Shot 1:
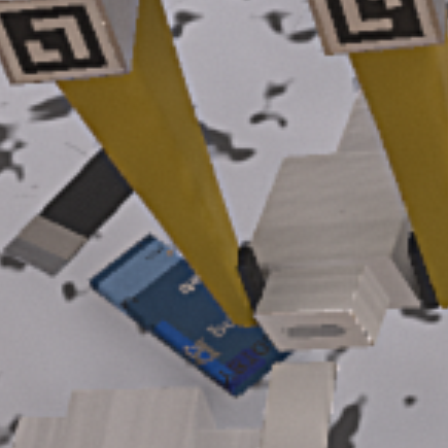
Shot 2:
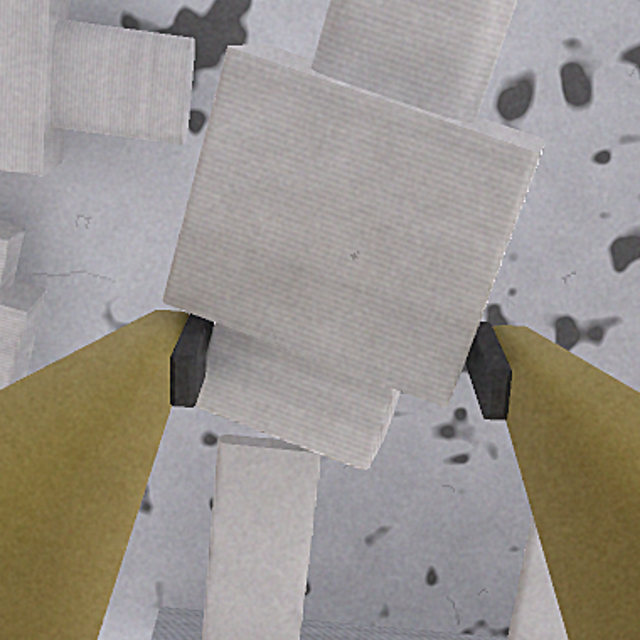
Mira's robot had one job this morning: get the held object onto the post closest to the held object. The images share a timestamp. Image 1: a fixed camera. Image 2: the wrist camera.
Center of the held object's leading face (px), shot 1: [313, 331]
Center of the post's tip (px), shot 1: [304, 366]
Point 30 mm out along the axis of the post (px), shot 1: [326, 223]
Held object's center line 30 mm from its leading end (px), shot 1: [366, 189]
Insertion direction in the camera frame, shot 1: [0.00, 0.82, -0.57]
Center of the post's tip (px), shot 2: [270, 443]
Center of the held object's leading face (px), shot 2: [290, 422]
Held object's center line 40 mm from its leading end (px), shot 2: [419, 10]
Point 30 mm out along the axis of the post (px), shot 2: [300, 148]
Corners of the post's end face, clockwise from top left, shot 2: [220, 433], [321, 443], [321, 453], [218, 442]
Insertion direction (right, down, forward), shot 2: [-0.12, 0.93, 0.34]
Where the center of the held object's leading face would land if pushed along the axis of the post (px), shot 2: [286, 461]
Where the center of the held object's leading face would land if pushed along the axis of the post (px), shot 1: [310, 351]
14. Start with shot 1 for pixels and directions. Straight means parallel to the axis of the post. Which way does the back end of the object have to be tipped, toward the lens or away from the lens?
Away from the lens
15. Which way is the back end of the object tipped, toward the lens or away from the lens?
Toward the lens
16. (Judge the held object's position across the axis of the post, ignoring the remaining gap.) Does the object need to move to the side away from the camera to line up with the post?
Yes
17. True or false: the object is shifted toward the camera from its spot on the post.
True
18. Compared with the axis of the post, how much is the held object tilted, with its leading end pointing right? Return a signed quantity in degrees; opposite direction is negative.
-9.7
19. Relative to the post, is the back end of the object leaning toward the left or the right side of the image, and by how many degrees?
Toward the right side, 9.7 degrees
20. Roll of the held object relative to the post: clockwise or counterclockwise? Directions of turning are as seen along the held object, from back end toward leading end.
Clockwise
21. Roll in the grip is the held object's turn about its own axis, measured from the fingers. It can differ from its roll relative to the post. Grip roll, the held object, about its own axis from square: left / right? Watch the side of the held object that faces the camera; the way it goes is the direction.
Left
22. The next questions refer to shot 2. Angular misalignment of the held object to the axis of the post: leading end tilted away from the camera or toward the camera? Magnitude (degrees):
Away, 0.4 deg
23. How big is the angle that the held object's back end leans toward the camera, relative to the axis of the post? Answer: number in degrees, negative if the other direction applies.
0.4
